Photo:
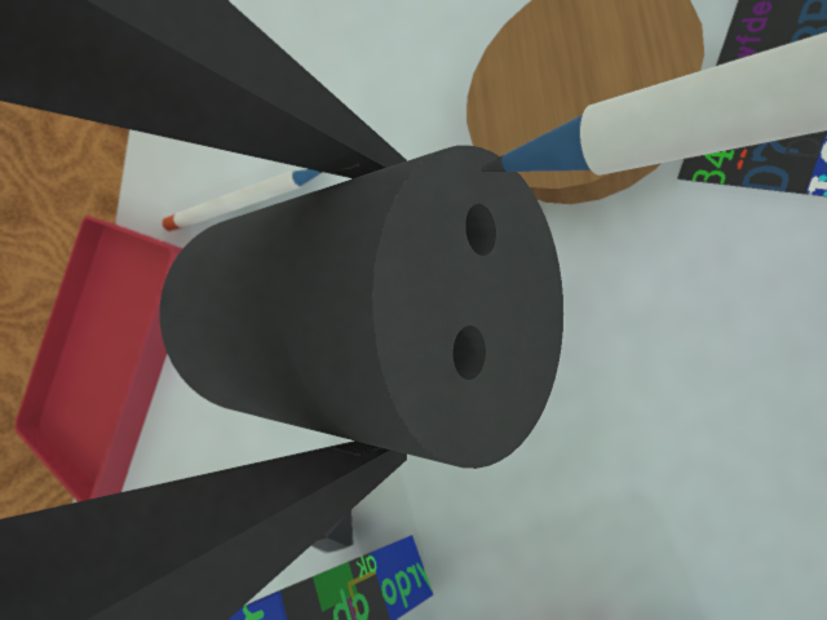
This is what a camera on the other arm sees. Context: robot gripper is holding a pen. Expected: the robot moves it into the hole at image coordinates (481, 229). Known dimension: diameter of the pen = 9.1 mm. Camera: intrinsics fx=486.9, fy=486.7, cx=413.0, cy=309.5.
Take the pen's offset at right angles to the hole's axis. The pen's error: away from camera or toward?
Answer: Toward the camera.

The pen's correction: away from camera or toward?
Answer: Away from the camera.

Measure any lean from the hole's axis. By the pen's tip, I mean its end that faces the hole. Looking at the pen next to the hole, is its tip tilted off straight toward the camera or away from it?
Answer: Its tip is tilted off away from the camera.

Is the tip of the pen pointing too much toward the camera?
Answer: No

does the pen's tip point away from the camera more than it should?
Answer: yes

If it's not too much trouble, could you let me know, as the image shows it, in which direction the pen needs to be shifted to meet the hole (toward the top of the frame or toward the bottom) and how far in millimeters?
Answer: Toward the bottom of the frame, 10.0 mm

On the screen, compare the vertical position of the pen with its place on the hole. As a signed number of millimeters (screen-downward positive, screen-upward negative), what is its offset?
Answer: -10.0 mm
